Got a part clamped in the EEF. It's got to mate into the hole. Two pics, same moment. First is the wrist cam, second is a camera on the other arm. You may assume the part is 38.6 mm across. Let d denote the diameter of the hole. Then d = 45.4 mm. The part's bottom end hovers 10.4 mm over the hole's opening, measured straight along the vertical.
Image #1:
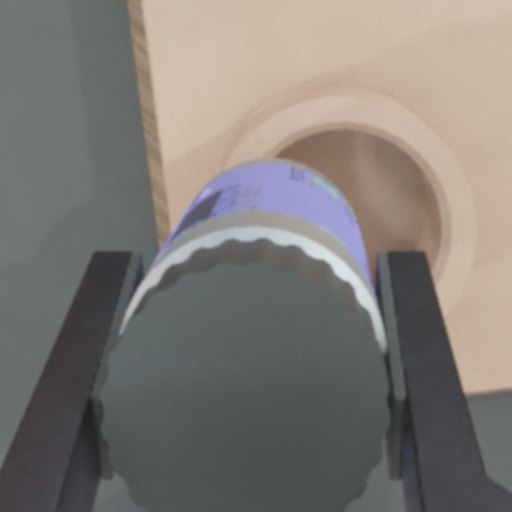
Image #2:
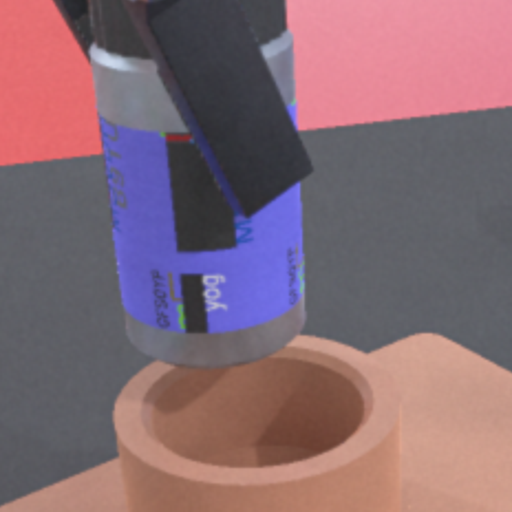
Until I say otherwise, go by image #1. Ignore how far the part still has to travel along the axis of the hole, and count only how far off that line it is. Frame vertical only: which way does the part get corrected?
Toward the top

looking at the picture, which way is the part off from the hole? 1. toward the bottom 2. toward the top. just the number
1

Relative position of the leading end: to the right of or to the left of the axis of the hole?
Left

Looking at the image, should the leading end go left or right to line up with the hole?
Right

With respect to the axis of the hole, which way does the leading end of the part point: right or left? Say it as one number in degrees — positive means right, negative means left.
0

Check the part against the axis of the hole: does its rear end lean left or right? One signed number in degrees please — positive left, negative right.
0
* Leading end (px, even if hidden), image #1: (270, 246)
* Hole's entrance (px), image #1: (342, 230)
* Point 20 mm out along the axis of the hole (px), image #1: (347, 255)
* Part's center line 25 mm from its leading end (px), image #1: (264, 283)
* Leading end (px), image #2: (216, 329)
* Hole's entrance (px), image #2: (256, 401)
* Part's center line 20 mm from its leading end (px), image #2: (209, 243)
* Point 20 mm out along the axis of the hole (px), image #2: (251, 317)
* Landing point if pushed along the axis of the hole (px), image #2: (220, 371)
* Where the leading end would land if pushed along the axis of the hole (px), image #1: (272, 234)
